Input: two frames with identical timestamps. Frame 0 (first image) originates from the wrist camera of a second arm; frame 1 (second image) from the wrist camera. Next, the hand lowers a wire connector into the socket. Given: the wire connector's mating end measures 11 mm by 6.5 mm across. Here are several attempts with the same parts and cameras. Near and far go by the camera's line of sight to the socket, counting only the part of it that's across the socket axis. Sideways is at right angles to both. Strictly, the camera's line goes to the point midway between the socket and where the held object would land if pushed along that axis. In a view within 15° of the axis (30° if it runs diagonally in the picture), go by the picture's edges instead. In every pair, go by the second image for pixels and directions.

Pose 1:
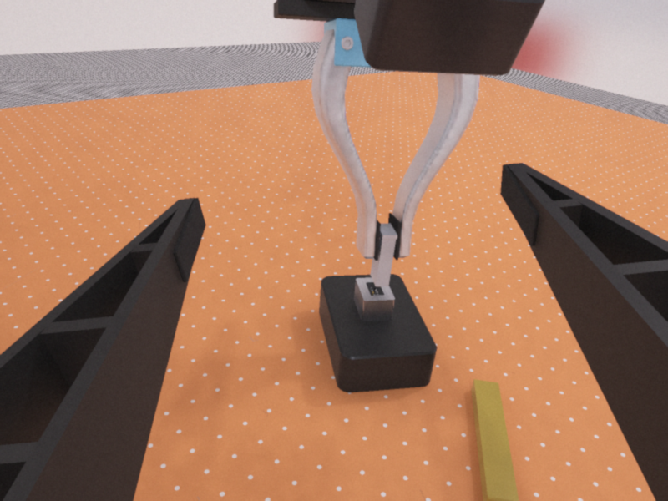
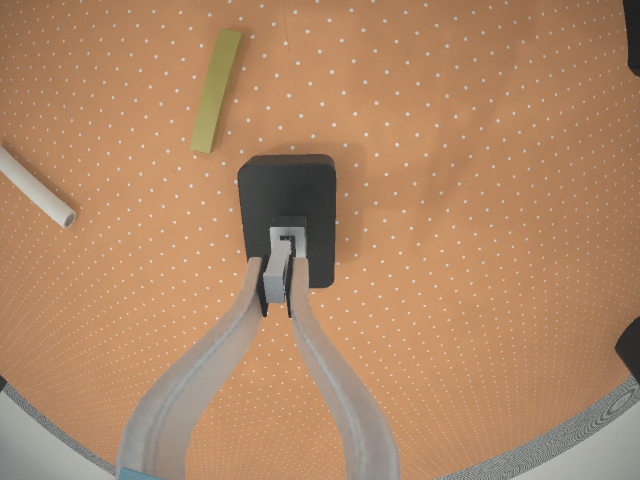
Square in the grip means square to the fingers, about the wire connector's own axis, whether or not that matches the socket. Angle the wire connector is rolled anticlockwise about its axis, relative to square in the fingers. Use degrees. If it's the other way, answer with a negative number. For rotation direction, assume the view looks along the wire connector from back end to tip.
0
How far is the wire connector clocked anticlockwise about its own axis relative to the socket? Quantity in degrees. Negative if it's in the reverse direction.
0
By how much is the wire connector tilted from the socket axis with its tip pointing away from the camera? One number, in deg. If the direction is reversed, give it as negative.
-1

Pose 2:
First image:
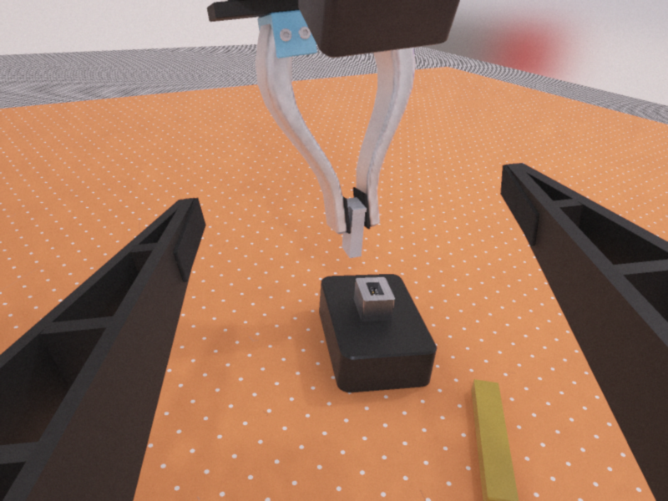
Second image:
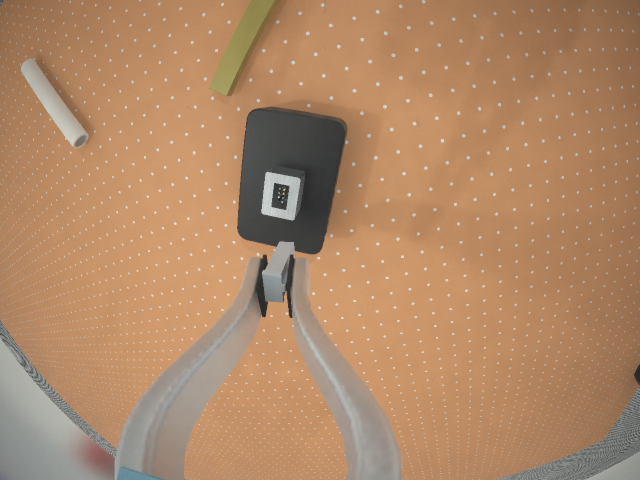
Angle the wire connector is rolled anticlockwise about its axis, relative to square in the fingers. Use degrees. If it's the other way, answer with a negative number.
0
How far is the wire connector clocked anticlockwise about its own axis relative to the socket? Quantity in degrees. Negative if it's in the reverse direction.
10
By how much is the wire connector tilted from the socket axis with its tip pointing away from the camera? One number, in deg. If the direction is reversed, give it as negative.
3

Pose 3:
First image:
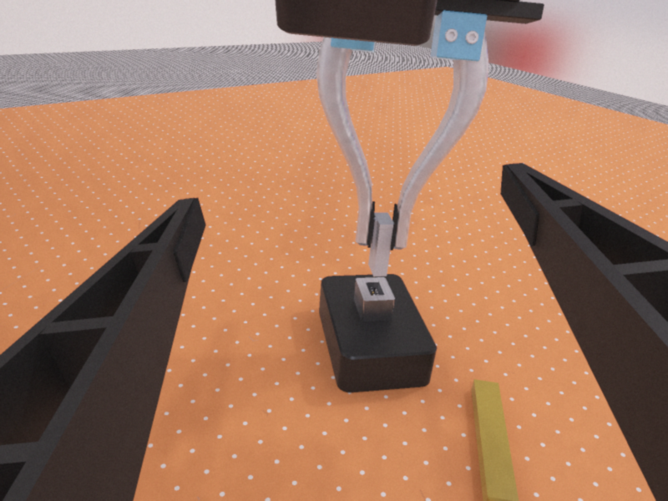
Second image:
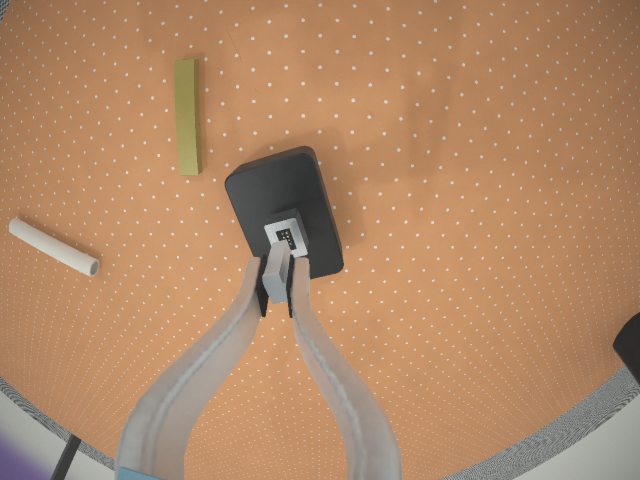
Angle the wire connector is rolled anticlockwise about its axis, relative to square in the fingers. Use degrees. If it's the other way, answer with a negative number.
16
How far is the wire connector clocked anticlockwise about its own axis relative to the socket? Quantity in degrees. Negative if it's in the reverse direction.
0
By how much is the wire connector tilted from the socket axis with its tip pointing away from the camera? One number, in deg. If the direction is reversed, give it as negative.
0

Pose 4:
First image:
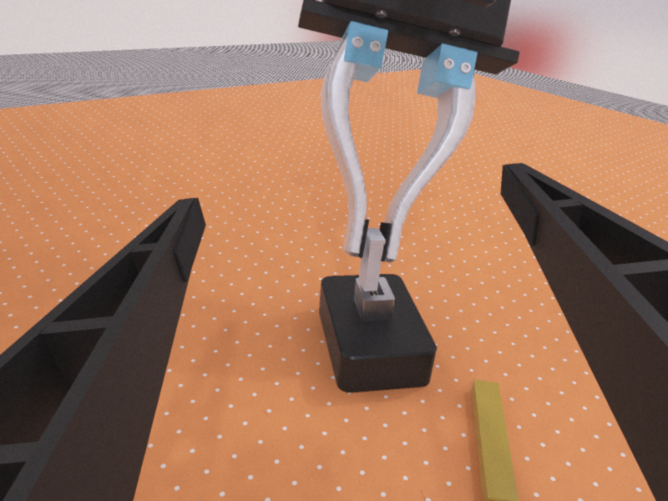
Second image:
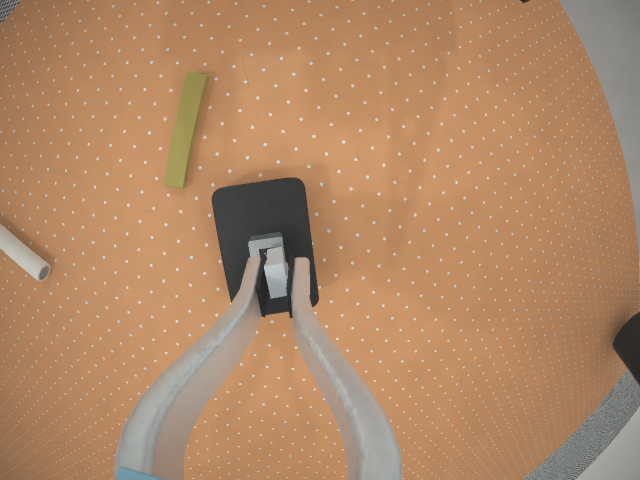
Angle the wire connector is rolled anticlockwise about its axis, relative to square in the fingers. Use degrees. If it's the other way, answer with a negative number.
9
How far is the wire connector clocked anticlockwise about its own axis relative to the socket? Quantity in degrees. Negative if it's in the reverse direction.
2
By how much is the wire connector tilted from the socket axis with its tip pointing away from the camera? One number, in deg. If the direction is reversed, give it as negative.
-1
